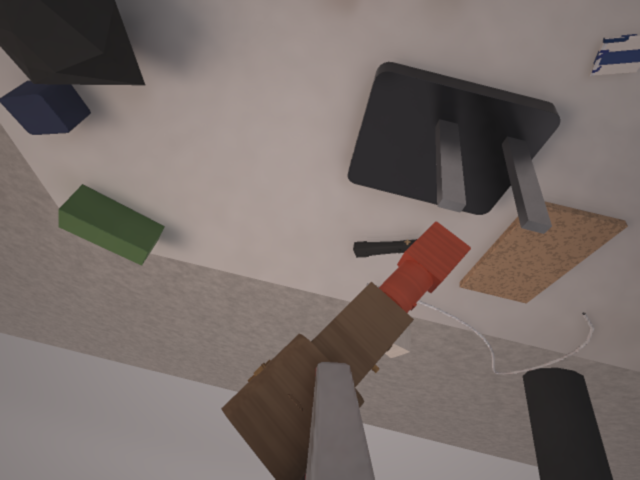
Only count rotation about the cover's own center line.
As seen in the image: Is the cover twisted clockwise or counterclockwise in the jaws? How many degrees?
4° clockwise
